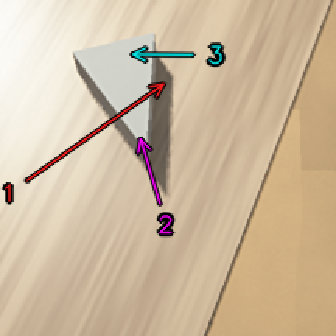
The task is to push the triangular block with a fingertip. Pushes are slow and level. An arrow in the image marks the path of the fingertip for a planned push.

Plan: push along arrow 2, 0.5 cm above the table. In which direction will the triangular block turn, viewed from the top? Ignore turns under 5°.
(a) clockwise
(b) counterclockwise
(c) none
c
